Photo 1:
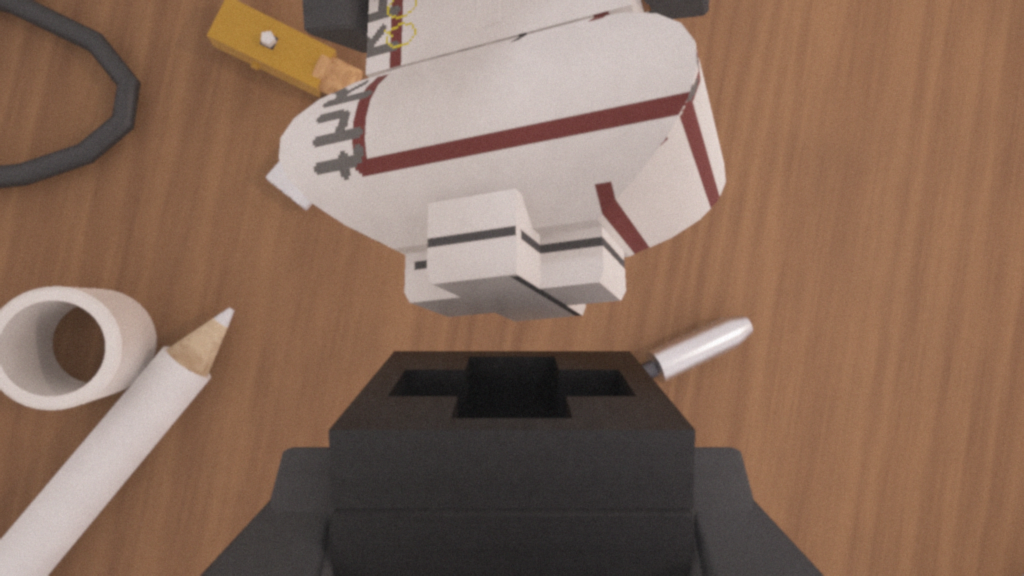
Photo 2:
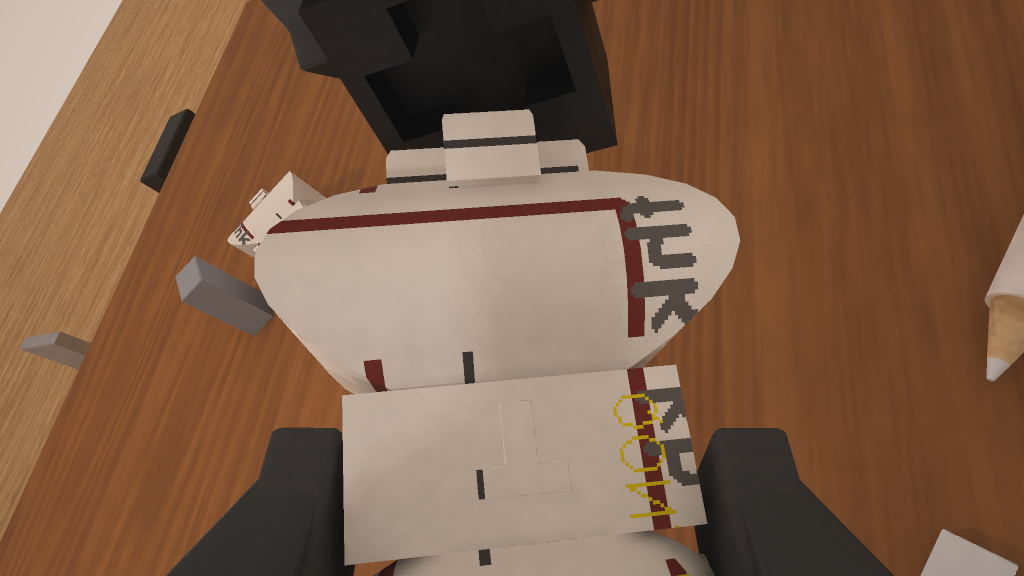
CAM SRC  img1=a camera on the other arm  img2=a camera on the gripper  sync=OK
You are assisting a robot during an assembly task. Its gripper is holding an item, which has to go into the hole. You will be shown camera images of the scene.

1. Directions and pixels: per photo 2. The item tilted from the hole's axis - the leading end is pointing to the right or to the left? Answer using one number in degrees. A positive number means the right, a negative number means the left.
-9.9

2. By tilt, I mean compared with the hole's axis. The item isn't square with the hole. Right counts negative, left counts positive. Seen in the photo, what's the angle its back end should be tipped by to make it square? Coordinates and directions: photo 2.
9.9°
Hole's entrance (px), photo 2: [470, 83]
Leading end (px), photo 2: [485, 165]

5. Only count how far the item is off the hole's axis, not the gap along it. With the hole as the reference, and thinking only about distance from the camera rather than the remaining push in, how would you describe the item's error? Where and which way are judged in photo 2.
Further from the camera than the target

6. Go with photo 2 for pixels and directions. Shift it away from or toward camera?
Toward
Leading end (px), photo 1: [515, 301]
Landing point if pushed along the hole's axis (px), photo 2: [488, 128]

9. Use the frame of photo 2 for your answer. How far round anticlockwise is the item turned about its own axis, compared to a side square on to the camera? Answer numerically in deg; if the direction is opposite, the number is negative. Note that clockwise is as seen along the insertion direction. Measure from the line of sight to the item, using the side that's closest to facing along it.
-4.0
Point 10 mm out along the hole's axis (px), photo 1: [512, 295]
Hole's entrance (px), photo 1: [512, 381]
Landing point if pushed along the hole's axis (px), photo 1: [515, 366]

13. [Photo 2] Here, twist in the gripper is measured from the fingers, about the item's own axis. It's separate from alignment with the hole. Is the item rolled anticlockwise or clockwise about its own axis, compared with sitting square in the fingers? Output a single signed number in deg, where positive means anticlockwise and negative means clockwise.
-4.3
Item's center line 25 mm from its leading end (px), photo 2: [503, 342]
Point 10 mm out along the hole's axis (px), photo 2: [464, 129]
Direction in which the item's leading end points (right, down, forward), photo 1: [0.01, 0.97, -0.24]
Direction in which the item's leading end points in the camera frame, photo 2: [-0.10, -0.93, 0.35]

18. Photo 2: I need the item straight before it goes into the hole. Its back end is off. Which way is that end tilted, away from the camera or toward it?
Away from the camera.

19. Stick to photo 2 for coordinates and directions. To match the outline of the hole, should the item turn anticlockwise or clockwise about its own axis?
Anticlockwise

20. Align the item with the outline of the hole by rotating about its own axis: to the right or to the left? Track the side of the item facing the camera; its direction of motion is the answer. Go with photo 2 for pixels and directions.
Left
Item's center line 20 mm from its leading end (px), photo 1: [513, 153]

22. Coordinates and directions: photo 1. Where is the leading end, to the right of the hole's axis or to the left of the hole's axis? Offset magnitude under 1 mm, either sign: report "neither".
neither

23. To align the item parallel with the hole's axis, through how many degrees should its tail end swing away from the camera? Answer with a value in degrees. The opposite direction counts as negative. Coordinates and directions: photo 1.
-20.7
